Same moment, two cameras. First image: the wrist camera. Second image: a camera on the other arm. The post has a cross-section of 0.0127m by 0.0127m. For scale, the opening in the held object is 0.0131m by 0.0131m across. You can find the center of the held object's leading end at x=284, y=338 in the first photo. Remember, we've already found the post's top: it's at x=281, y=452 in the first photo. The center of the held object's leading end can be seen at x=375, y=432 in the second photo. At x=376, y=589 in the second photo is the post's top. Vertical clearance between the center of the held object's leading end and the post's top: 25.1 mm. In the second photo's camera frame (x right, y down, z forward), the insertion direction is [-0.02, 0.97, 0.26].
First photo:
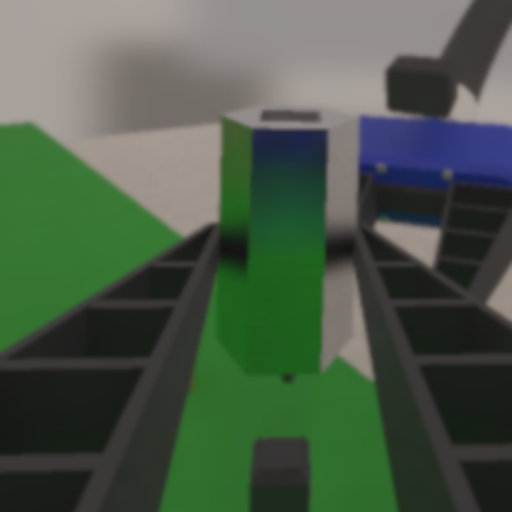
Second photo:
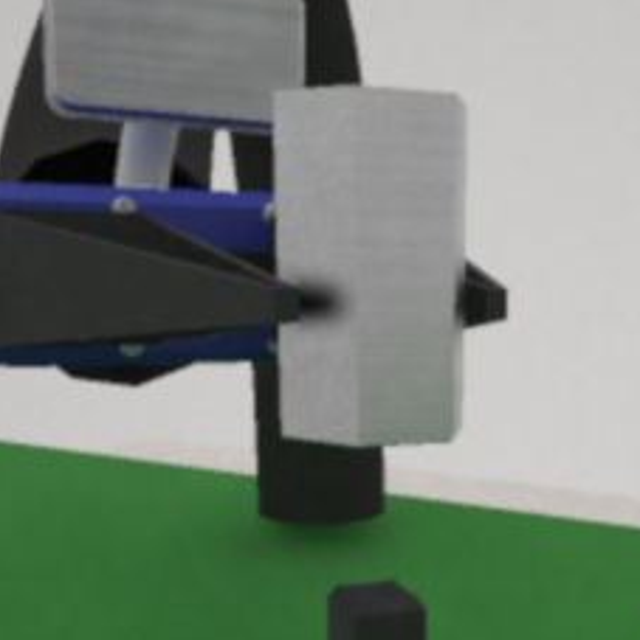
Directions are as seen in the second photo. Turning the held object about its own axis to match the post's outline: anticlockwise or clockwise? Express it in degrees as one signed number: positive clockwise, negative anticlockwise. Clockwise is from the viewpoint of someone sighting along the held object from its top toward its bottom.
0
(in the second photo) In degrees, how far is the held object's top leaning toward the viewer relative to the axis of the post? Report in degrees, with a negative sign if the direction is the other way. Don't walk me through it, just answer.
0
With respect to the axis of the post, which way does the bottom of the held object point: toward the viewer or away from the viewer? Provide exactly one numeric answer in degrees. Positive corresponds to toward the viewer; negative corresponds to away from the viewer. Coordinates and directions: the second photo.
0
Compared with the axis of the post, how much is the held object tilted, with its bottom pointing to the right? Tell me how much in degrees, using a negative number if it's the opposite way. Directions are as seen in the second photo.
0
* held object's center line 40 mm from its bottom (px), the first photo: x=289, y=153
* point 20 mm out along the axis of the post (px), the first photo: x=283, y=361
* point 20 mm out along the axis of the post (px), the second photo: x=375, y=465
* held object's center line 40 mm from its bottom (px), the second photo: x=373, y=158
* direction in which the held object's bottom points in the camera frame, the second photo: [-0.02, 0.97, 0.26]
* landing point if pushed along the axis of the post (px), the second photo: x=376, y=589
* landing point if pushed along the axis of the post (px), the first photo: x=281, y=452
